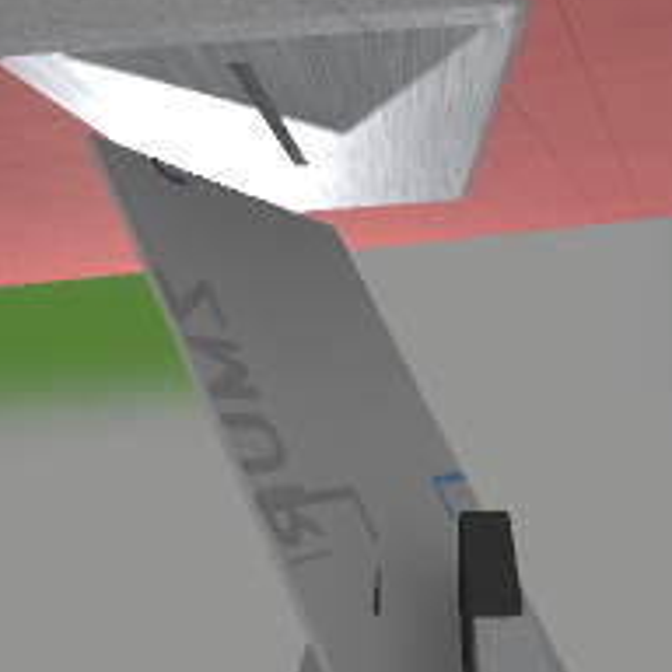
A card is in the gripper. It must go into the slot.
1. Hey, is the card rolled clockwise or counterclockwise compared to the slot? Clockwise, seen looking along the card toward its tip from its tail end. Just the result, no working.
Counterclockwise

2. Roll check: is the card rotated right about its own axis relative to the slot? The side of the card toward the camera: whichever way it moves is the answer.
No

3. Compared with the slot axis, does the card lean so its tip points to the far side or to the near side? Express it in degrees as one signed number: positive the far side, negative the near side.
+19.4

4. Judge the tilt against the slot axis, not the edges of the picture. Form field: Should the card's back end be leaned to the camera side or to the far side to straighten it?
The back end should be leaned 19.4° to the far side.

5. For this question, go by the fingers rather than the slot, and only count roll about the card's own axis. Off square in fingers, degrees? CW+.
-25.7°

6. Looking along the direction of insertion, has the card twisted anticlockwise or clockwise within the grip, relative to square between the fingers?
anticlockwise

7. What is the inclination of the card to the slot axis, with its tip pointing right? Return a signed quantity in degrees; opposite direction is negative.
-19.9

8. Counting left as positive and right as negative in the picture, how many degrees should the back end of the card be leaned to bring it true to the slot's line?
19.9°

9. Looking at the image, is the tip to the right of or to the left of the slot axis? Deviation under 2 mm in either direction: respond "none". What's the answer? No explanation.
Left

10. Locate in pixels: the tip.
(233, 189)

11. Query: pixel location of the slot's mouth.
(277, 125)

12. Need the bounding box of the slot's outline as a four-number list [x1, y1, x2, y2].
[226, 62, 309, 166]

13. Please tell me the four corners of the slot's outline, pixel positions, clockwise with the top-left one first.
(226, 64), (248, 62), (309, 165), (295, 166)

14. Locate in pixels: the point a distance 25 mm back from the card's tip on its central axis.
(315, 355)

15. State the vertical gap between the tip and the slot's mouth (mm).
7.8

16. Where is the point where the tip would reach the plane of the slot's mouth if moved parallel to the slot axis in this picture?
(229, 130)

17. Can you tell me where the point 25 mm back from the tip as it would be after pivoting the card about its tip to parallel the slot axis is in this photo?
(247, 382)
